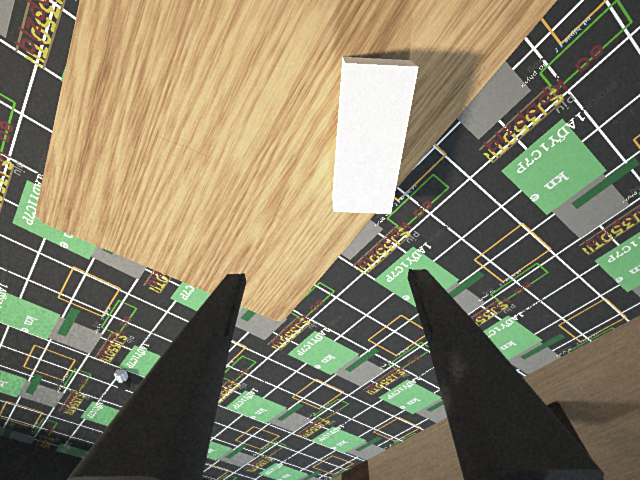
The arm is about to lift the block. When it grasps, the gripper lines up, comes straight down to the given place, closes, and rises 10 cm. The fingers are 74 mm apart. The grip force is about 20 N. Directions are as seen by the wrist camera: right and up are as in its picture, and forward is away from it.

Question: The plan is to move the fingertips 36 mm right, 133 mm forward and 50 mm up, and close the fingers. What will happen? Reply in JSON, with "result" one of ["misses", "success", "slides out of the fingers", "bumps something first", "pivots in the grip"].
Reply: {"result": "success"}
